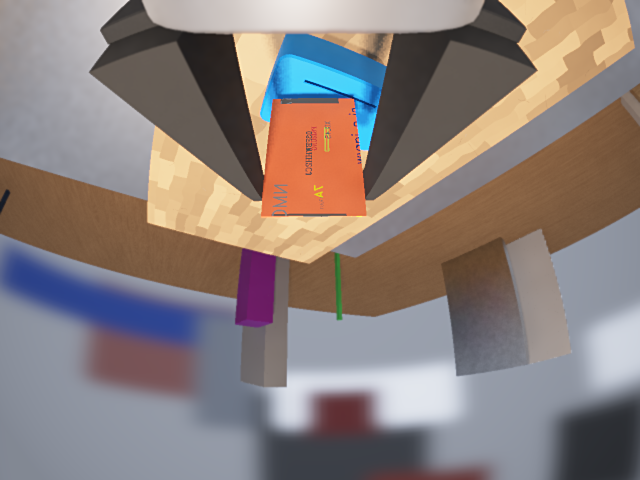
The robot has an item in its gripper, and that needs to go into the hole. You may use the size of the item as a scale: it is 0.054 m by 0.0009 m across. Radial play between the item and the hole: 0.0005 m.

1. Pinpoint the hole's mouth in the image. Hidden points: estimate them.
(342, 94)
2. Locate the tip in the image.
(313, 98)
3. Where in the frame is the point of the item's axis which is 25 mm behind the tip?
(313, 125)
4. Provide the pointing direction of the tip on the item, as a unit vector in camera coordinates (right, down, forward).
[-0.02, -0.95, 0.30]
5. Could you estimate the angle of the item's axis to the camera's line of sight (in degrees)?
42
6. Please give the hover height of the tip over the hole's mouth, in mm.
7
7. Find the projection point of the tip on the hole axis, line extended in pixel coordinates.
(342, 99)
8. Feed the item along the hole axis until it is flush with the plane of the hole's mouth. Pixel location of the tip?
(313, 92)
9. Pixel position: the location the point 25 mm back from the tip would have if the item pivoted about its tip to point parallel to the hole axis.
(313, 120)
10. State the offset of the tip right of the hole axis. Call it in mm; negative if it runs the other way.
-20
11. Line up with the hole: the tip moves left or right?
Right
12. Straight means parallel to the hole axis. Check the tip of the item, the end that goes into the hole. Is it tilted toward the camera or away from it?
Toward the camera
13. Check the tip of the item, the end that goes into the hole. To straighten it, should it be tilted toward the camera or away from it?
Away from it
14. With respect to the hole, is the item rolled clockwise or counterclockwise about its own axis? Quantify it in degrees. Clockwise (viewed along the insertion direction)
22° counterclockwise
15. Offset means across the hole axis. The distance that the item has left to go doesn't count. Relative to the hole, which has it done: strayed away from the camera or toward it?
toward
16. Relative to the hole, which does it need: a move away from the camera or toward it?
away
